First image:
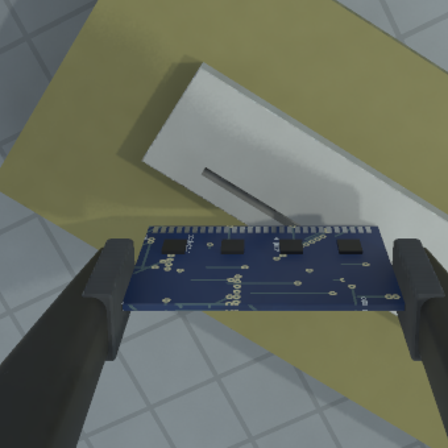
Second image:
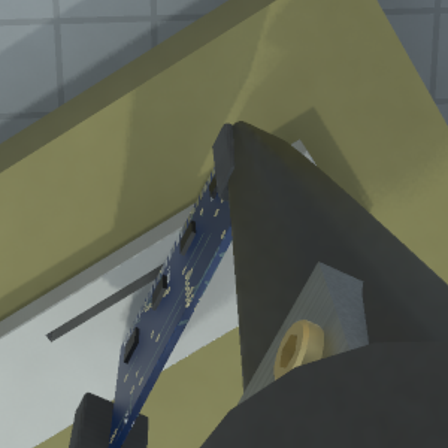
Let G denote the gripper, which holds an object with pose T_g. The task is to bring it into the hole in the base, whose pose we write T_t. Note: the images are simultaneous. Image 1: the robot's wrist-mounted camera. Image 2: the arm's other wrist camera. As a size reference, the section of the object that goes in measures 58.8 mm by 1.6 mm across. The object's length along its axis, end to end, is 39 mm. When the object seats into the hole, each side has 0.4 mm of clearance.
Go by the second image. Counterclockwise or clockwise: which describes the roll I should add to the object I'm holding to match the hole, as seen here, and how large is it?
Clockwise, 32.3°.

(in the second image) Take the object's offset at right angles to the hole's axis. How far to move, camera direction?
7.7 mm away from the camera.

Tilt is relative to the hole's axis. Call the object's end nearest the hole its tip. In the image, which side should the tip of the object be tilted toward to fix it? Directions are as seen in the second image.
Left

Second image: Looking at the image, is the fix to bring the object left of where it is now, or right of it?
The fix is to bring it left.

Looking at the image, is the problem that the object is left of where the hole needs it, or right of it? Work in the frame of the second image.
It's right of it.
